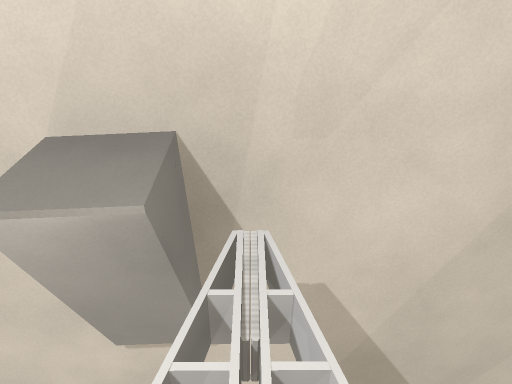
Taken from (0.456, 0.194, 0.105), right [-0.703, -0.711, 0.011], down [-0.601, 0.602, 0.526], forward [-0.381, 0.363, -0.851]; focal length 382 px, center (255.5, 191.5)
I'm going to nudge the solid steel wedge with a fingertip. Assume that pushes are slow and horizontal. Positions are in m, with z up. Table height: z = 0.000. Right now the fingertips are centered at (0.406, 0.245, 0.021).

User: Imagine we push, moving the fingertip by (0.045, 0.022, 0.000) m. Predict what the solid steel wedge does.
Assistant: It slides, and turns counterclockwise by about 35° (seen from above).

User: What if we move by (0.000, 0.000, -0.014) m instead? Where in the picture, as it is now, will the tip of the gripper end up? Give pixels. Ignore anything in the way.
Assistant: (250, 220)
